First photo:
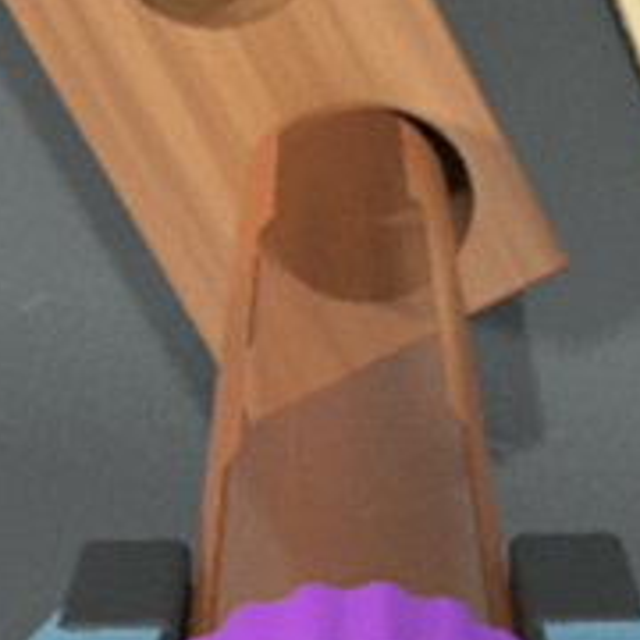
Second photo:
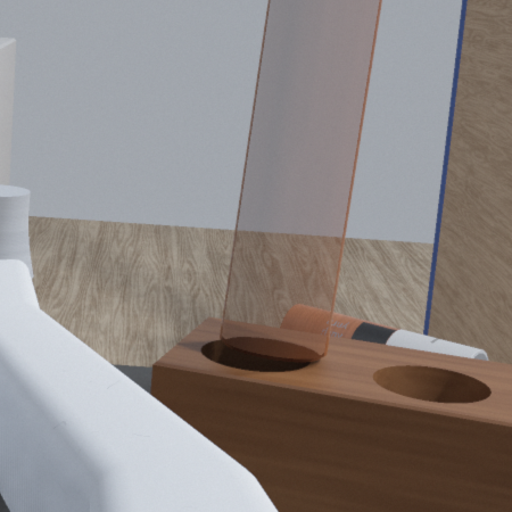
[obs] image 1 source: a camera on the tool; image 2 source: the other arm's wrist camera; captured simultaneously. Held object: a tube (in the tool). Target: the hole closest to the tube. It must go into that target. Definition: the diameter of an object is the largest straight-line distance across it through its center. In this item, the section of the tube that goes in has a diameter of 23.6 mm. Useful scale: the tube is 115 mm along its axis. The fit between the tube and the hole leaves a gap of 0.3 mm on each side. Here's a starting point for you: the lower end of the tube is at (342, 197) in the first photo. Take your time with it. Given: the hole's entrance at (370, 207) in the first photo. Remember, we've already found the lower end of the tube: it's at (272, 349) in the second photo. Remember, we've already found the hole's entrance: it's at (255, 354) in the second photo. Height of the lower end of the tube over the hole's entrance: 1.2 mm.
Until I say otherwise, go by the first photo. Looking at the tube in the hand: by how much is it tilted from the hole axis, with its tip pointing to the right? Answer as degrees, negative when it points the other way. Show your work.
Tip at (342, 197)
50 mm back along its center line: (346, 389)
If it were straight, that would be at (399, 385)
The difference has a component of 51.4 px to the left
At about 10.94 px/mm, that's 51.4 / 10.94 = 4.7 mm
Its back end leans asin(4.7 / 50) = 5° that way, so its tip points to the right
Answer: 5
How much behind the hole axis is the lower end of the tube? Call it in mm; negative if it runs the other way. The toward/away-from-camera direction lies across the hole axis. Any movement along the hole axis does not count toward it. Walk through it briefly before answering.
The first photo: tip at (342, 197), hole at (370, 207)
The second photo: tip at (272, 349), hole at (255, 354)
Let g be the gap along the axis, d the offset away from the first photo's camera, and s the offset to the right in the first photo
s ≈ -2.7 mm
In the first photo it looks -2.1 mm out along the axis: 0.37 g + 0.93 d + 0.01 s = -2.1
In the second photo it looks 1.6 mm out along the axis: 0.96 g + 0.11 d - 0.27 s = 1.6
Solving: g = 1.2 mm, d = -2.7 mm
Answer: -2.7
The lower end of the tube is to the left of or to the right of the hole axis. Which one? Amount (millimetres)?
left, 2.7 mm
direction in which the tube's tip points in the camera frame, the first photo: [0.02, -0.34, 0.94]
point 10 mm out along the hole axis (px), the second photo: (259, 310)
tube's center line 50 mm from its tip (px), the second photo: (306, 122)
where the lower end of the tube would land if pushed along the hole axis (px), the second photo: (271, 354)
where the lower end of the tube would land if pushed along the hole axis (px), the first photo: (341, 193)
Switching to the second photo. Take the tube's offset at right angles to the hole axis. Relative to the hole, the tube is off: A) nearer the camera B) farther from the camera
B
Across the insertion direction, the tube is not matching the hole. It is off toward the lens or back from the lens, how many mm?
Back from the lens, 1.5 mm.
